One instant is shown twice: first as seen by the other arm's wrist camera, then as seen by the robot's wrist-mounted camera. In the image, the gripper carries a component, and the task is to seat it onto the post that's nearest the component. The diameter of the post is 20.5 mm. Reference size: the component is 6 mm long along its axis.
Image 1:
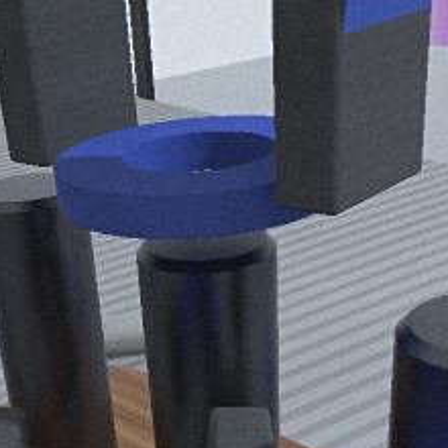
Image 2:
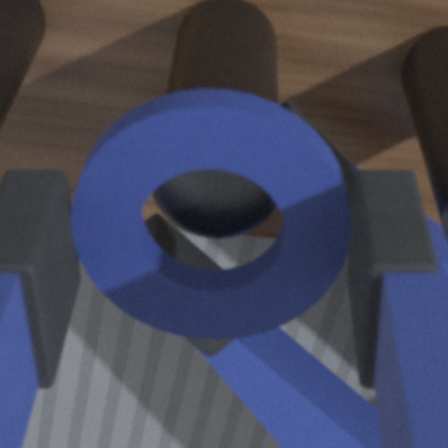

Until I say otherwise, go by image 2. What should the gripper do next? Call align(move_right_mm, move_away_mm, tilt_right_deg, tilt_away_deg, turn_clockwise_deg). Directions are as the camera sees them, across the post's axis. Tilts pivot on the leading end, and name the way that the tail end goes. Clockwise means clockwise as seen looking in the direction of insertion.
align(0.1, 0.0, 0, -1, 0)

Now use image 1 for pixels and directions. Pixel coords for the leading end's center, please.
(202, 191)

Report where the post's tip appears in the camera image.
(205, 238)

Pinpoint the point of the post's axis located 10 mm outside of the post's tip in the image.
(201, 167)

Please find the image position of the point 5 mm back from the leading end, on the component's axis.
(199, 154)

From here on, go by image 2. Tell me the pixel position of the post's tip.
(215, 188)

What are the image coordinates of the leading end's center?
(213, 211)

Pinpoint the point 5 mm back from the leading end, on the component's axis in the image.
(211, 230)

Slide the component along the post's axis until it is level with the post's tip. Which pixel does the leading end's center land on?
(215, 188)

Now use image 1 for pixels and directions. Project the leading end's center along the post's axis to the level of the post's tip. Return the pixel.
(205, 238)
